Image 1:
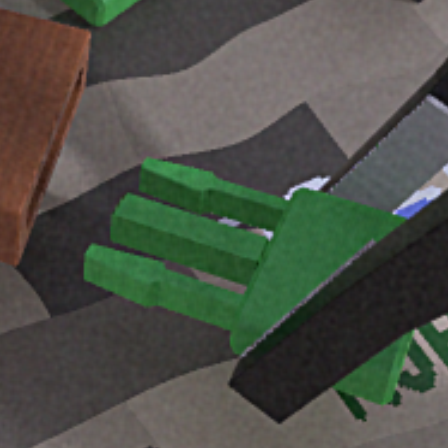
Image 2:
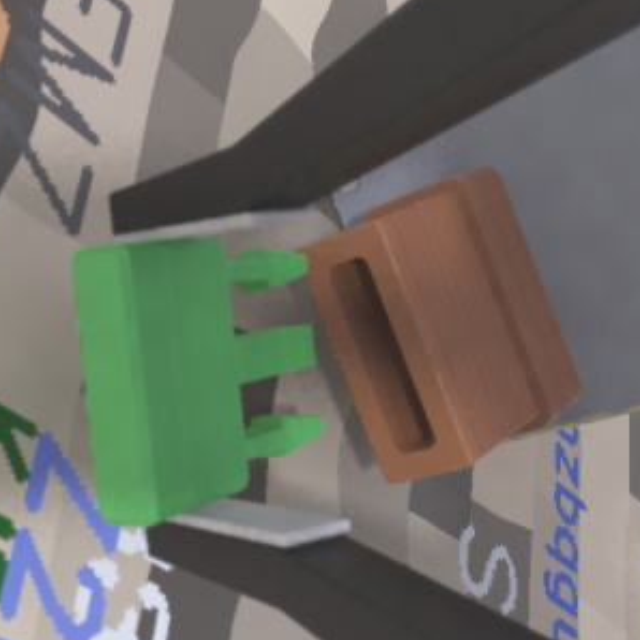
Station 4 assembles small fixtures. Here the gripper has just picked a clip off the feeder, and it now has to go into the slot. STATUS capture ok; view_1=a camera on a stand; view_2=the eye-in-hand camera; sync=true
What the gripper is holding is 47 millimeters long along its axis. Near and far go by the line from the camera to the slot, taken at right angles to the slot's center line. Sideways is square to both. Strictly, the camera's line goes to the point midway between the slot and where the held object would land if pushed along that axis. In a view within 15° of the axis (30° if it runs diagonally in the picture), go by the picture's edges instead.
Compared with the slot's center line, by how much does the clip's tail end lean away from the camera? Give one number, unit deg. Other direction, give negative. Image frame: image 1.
-10

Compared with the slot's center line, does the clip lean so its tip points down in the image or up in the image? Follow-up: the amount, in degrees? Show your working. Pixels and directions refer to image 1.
Tip at (116,216)
30 mm back along its center line: (302,276)
If it were straight, that would be at (304,270)
The difference has a component of 5.4 px down in the image
At about 6.58 px/mm, that's 5.4 / 6.58 = 0.8 mm
Its tail end leans asin(0.8 / 30) = 2° that way, so its tip points up in the image
Answer: Up, 2°

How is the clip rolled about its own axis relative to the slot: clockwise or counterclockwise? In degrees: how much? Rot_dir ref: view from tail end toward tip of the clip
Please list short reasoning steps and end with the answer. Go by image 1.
Across its tip, its midline runs from (115,229) to (117,202)
Matched to the slot, that would run from (117,226) to (116,205)
So it's rolled about 13° clockwise
Answer: Clockwise, 13°

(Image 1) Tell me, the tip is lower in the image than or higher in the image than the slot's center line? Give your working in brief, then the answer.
Tip at (116,216), slot at (55,146)
Gap along the axis ≈ 12.5 mm
Pushed straight in, it lands at (42,194)
Its miss has a component of 50.1 px down in the image
Scale that way ≈ 6.2 px/mm
Offset = 50.1 / 6.2 = 8.1 mm
Answer: Lower
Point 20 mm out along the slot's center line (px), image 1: (176,180)
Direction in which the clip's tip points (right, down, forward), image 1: [-0.88, -0.26, 0.40]
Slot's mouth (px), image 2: (381,356)
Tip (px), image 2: (297,345)
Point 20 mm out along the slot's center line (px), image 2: (312,394)
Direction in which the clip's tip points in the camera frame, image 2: [0.57, -0.11, 0.82]
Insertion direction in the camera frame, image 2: [0.62, -0.26, 0.74]
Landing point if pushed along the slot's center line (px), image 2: (340,324)

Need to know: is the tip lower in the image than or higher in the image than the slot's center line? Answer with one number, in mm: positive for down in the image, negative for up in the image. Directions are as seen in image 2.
-7.1

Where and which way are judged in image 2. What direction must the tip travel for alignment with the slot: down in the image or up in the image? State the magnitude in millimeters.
Down, 7.1 mm
